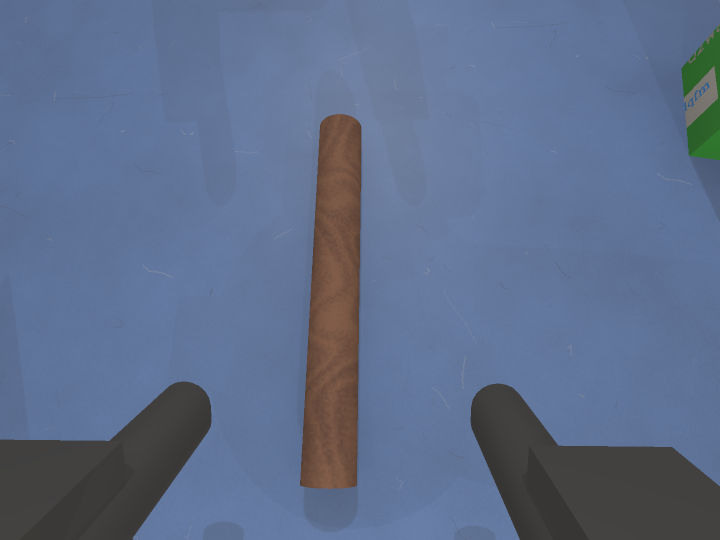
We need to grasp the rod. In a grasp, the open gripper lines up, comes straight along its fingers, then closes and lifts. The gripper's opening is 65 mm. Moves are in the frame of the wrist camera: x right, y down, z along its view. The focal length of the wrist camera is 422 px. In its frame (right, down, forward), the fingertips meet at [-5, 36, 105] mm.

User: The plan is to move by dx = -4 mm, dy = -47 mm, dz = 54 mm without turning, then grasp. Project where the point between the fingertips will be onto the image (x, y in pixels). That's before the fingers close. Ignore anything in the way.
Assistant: [337, 241]

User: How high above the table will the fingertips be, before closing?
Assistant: 10 mm

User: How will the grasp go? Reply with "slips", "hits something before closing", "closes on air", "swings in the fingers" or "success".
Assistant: success

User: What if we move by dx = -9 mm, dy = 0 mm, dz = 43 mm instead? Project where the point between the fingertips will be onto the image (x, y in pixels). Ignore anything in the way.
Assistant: [320, 371]

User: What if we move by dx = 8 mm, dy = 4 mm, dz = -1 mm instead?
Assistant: [370, 431]

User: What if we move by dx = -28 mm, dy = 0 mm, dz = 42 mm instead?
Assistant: [266, 372]

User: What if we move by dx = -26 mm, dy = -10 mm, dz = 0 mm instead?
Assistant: [236, 373]

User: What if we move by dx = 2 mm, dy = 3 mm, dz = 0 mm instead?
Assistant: [348, 426]
